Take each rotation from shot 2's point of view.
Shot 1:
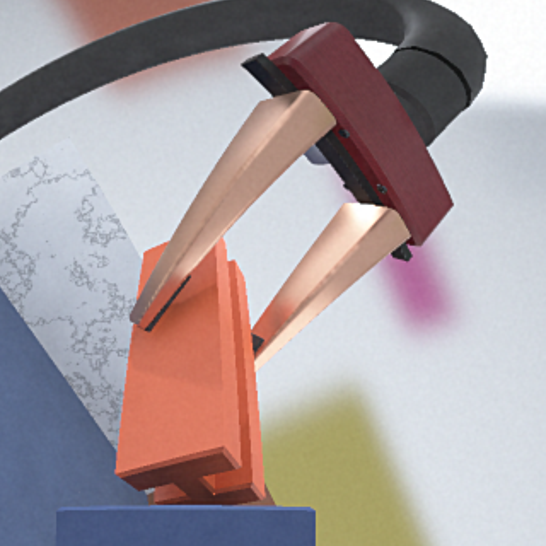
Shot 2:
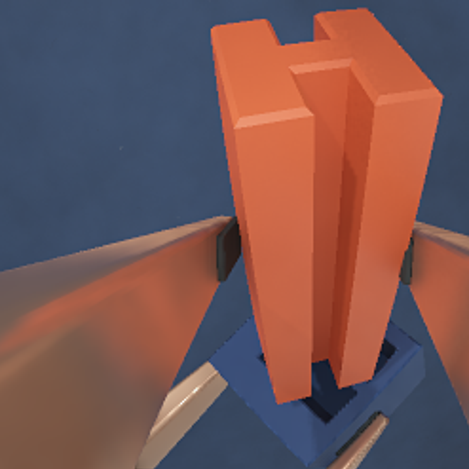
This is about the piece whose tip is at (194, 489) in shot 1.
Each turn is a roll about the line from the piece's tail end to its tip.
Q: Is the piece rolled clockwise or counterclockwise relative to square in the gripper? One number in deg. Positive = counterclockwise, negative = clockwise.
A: +16.8
